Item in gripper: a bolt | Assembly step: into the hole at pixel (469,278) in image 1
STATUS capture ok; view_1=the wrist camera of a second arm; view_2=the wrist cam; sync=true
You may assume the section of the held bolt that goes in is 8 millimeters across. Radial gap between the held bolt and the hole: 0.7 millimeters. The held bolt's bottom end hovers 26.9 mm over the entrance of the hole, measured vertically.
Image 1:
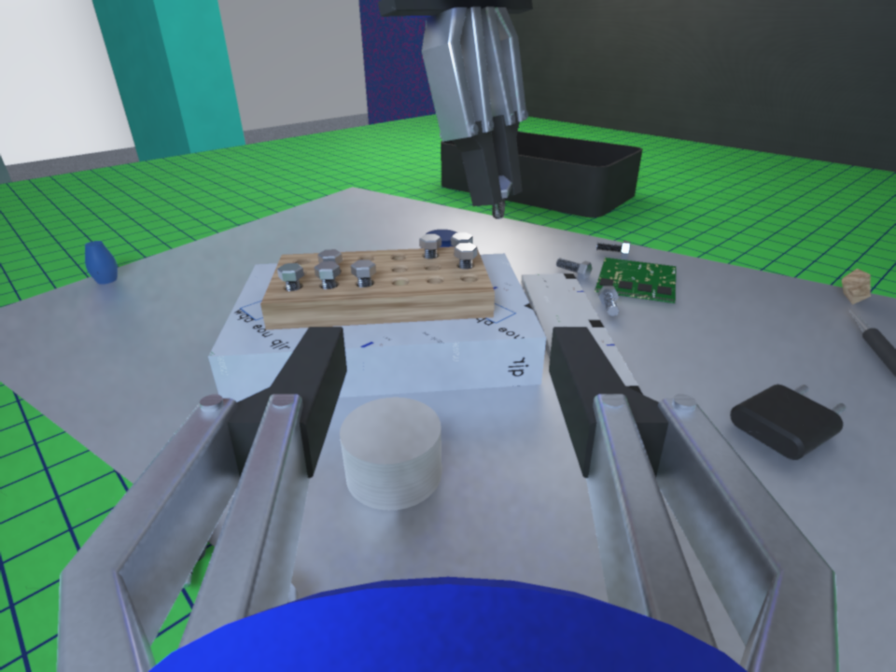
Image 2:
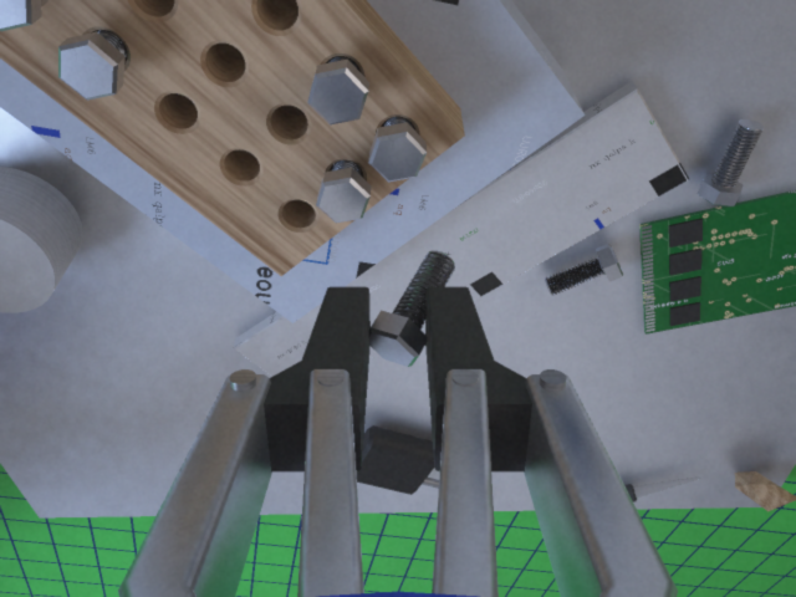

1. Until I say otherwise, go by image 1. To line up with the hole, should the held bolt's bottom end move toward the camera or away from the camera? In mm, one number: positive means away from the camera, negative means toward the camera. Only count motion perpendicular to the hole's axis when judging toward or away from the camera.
-35.3
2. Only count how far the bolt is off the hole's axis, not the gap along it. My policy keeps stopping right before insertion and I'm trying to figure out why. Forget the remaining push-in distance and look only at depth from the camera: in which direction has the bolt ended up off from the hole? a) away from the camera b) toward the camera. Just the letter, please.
a
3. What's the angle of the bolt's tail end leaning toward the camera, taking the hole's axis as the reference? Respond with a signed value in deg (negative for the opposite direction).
31.6
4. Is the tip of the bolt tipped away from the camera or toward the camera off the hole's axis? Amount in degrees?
away, 31.6 degrees
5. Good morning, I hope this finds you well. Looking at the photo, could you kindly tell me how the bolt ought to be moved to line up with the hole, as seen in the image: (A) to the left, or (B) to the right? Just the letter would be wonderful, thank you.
A
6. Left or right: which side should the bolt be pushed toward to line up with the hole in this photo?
left
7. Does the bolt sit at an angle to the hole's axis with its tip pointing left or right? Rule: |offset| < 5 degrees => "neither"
neither
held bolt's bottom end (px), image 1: (498, 214)
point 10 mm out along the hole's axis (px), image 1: (469, 262)
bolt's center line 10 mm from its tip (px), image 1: (498, 203)
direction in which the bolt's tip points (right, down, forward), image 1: [0.06, 0.46, 0.89]
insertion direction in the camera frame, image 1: [0.01, 0.86, 0.52]
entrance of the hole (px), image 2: (298, 216)
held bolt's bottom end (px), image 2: (441, 260)
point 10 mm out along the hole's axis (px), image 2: (294, 236)
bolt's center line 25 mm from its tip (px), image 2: (394, 341)
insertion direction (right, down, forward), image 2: [0.00, -0.65, 0.76]
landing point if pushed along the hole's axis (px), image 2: (436, 200)
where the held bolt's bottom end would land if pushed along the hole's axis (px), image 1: (496, 255)
